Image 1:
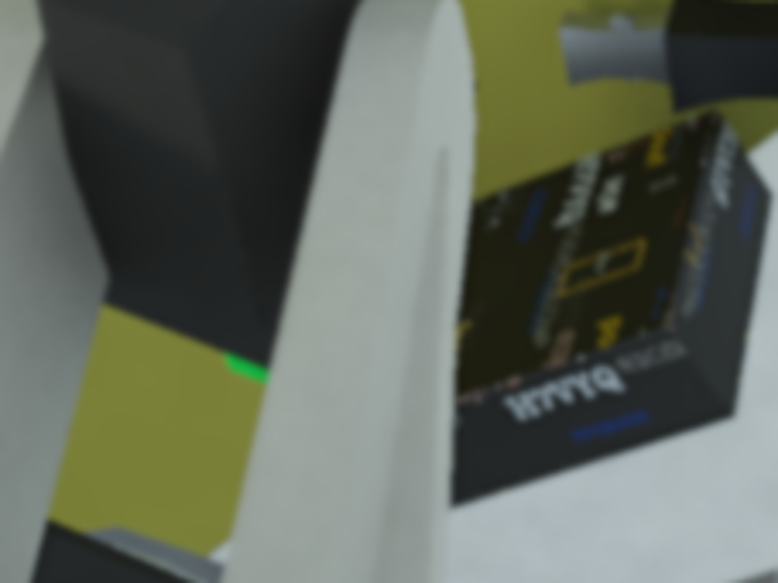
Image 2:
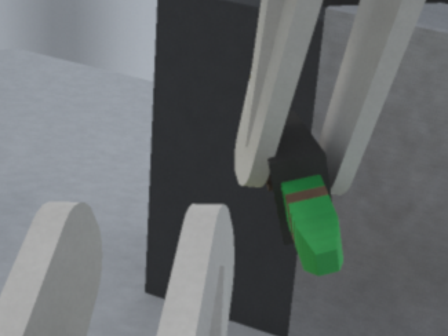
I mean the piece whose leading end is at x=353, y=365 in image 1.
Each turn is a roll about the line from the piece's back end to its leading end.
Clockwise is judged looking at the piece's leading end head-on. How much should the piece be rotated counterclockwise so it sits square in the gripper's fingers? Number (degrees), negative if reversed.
-23
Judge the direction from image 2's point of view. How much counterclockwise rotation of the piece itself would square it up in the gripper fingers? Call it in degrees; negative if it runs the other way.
-23
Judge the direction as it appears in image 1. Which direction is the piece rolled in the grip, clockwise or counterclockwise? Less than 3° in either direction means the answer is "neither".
clockwise
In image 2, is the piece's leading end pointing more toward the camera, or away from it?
toward
